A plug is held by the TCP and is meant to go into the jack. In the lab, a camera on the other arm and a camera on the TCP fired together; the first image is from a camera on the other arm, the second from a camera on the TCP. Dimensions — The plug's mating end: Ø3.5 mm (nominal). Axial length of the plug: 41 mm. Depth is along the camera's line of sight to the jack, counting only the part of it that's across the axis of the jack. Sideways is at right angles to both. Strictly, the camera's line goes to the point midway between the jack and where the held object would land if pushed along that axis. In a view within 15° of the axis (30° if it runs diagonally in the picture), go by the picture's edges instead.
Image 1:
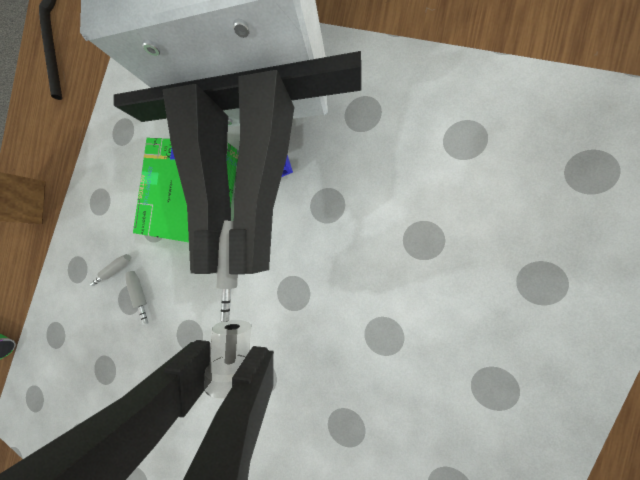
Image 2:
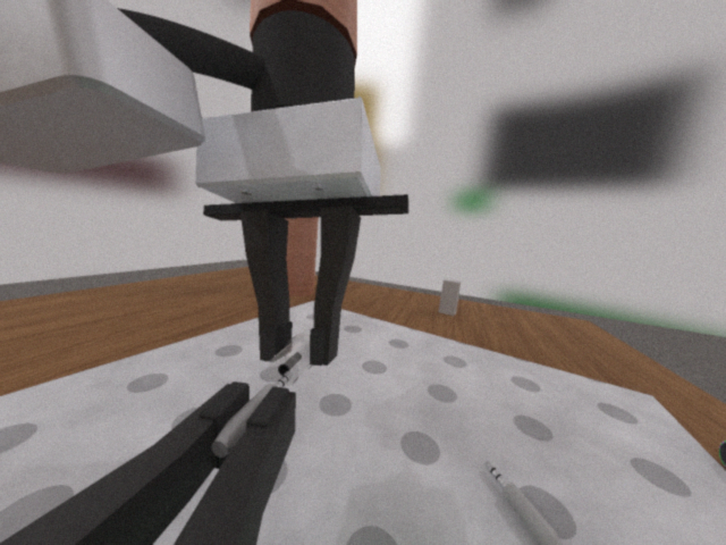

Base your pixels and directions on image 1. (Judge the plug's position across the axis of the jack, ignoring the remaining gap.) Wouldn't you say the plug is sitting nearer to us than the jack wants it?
No
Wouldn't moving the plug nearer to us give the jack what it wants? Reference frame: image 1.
Yes
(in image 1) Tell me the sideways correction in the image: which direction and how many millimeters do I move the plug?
Right, 3 mm
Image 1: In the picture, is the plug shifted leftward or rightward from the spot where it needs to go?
It's shifted leftward.
